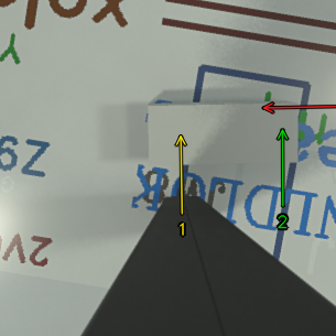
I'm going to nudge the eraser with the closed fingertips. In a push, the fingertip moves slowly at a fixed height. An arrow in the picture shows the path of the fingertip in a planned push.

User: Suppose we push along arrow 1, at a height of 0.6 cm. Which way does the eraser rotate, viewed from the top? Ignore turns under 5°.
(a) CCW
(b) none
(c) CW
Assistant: c
